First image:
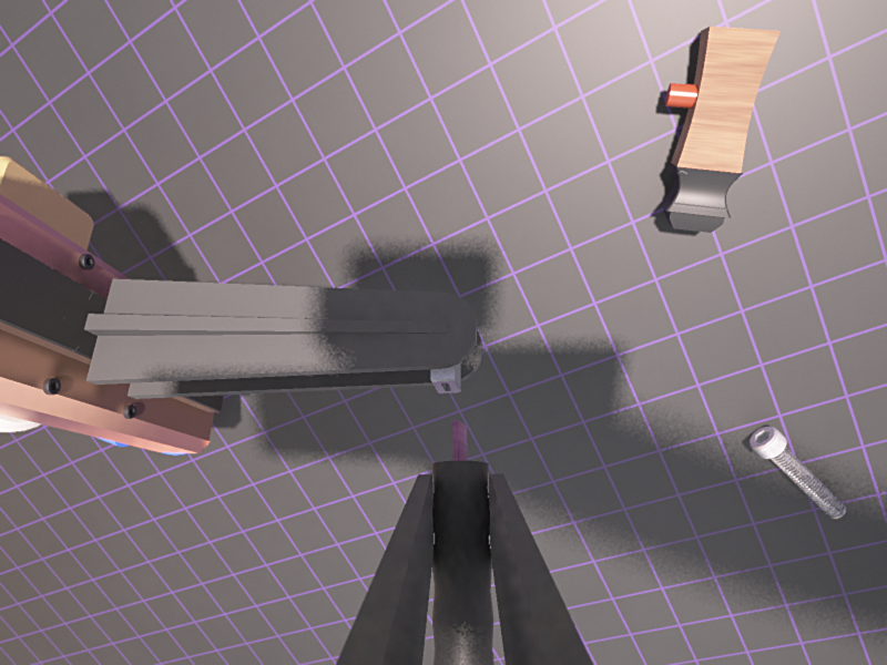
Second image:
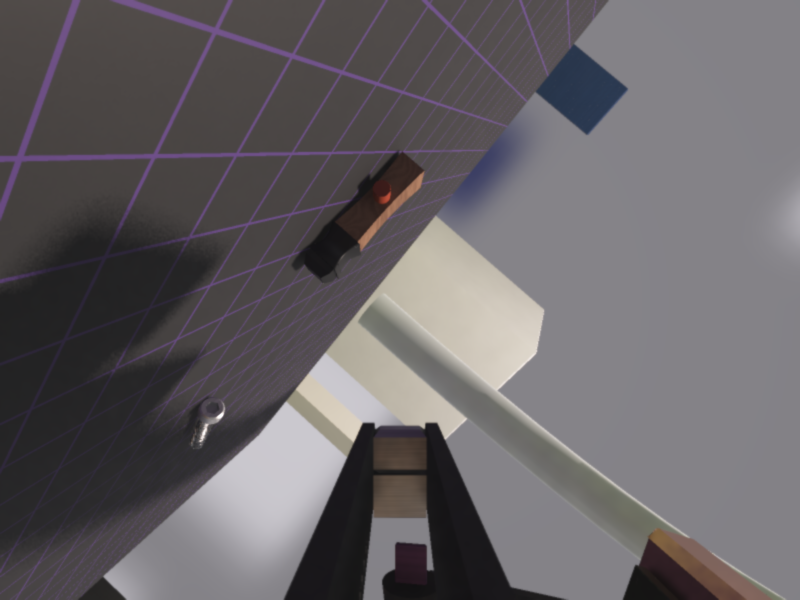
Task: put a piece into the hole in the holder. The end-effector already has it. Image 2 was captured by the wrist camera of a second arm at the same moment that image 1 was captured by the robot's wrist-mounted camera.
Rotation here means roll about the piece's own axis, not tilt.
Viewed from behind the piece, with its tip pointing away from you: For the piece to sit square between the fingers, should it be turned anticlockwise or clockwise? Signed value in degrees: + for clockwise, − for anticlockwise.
15
